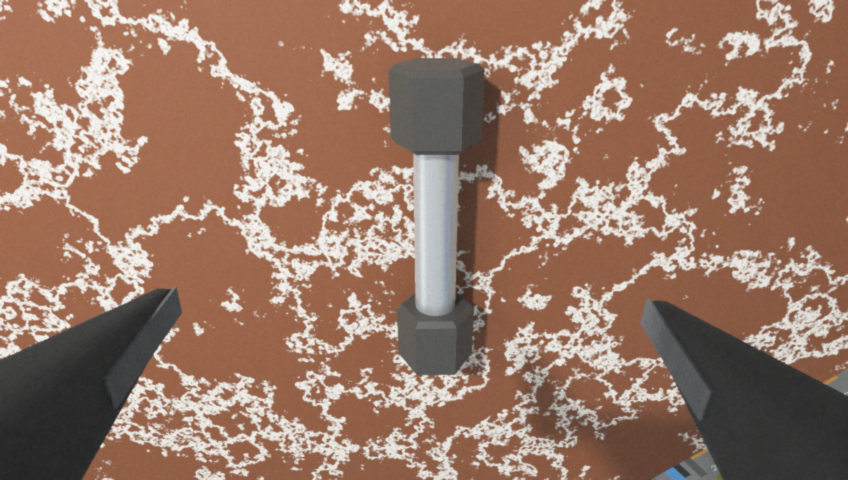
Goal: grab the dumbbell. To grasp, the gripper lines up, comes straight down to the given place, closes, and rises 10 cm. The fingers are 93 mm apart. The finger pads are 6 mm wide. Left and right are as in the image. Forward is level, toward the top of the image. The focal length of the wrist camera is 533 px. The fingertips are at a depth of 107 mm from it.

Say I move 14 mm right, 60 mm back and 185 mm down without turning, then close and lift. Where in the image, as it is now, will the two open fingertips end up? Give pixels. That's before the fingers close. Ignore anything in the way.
(360, 203) and (526, 208)

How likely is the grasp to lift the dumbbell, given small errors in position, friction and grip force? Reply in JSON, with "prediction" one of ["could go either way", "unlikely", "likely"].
{"prediction": "likely"}

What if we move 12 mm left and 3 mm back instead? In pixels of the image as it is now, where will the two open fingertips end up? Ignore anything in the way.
(124, 311) and (583, 322)

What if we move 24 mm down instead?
(219, 244) and (607, 254)
